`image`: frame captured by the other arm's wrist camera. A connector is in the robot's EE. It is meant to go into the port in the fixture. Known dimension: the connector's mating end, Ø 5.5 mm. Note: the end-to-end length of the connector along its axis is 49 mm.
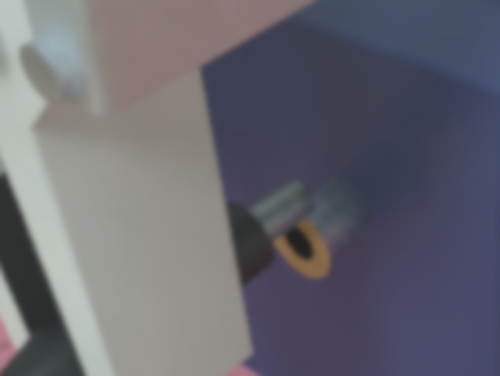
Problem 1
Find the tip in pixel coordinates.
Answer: (303, 194)

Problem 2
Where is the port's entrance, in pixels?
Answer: (298, 242)

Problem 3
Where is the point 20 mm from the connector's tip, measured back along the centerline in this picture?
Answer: (195, 272)

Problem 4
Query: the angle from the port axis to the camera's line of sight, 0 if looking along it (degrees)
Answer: 60

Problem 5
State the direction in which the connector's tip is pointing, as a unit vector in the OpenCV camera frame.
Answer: [0.65, -0.56, 0.52]

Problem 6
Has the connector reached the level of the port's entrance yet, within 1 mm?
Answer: yes

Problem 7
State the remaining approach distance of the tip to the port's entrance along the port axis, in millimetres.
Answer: 0 mm

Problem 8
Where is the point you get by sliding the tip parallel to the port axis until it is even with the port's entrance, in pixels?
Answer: (304, 193)

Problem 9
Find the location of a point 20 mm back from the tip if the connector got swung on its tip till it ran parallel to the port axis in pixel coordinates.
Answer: (194, 271)

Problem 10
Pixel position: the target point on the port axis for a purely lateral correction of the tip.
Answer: (297, 242)

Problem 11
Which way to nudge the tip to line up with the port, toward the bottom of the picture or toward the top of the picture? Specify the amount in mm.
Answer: 5 mm down

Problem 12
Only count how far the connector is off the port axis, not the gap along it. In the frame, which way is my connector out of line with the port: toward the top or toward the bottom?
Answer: top

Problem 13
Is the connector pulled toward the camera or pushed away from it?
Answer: pulled
